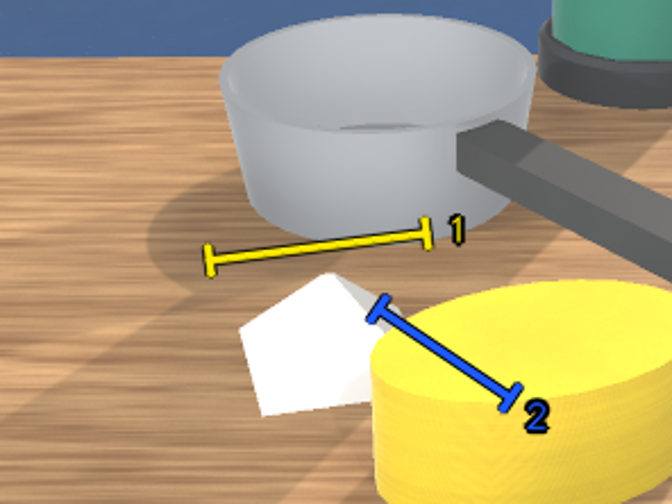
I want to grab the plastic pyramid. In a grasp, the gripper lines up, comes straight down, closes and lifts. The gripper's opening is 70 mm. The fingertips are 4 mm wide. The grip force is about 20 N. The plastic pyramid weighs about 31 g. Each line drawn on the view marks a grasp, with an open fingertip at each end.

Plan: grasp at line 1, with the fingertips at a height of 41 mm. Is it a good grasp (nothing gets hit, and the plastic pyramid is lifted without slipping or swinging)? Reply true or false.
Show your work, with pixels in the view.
Open fingertips: [209, 260] and [426, 233]
Way in: clear.
Between the pads: nothing. They close 10 mm short of it.
Answer: false
